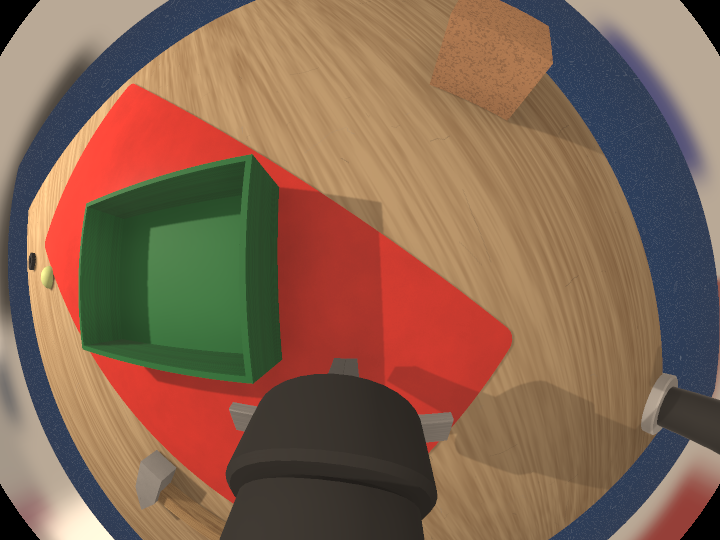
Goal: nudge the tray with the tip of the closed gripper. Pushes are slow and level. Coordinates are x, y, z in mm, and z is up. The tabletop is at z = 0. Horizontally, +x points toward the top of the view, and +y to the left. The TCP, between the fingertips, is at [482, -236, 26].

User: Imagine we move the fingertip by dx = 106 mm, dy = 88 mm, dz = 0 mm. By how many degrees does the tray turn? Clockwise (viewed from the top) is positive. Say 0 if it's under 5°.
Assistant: -23

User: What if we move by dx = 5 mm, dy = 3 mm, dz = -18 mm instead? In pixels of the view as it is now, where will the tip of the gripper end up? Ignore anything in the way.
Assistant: [342, 351]
